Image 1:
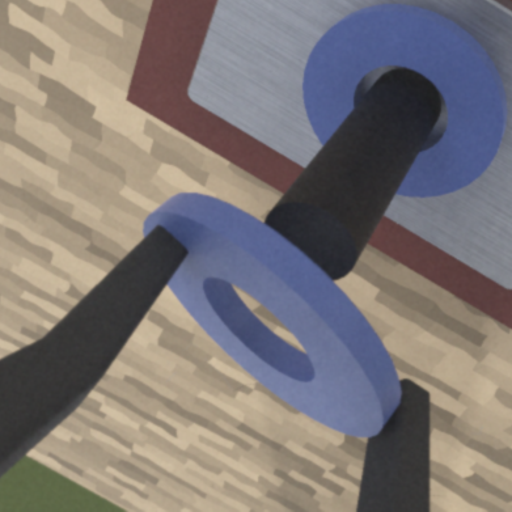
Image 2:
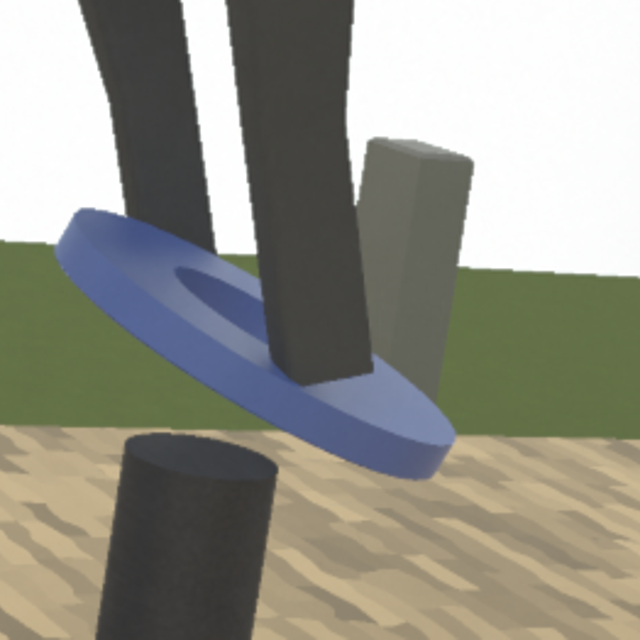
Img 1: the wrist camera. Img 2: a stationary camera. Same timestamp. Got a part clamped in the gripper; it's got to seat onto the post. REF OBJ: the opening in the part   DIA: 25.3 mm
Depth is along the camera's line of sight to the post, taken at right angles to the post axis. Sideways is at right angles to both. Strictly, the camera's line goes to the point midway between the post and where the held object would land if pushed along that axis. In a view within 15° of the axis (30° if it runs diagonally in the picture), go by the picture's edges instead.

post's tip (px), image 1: [309, 243]
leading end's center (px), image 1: [278, 308]
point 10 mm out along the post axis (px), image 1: [284, 279]
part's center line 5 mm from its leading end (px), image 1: [258, 330]
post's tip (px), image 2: [201, 455]
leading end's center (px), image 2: [242, 356]
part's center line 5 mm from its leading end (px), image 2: [263, 322]
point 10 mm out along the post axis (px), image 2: [213, 376]
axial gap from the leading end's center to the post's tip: 12 mm
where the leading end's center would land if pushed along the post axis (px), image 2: [227, 452]
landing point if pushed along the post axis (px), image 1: [308, 263]

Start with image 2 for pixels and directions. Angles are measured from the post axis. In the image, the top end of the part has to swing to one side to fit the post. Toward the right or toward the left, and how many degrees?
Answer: Toward the left, 21°

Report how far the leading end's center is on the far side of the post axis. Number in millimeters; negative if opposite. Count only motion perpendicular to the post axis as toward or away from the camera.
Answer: 4

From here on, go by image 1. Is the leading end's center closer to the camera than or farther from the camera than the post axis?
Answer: farther

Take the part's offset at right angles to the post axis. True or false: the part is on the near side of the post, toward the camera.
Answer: False
